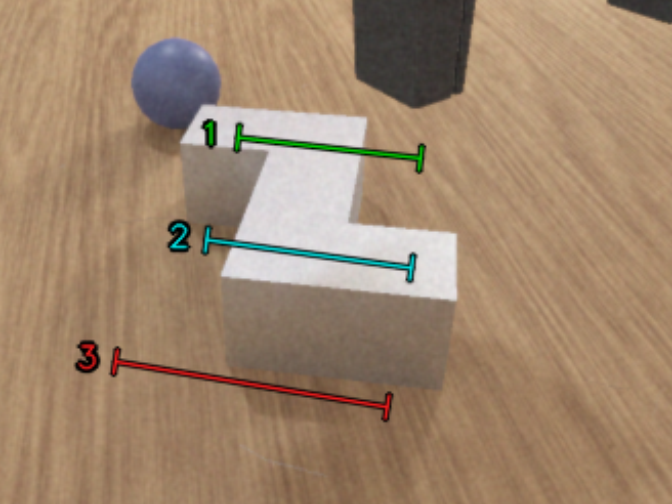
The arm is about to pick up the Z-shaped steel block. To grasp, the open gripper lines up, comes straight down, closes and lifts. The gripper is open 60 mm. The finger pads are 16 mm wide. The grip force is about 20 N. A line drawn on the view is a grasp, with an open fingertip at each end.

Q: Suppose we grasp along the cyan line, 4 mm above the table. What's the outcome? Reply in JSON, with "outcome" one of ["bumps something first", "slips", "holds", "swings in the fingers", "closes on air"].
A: {"outcome": "holds"}
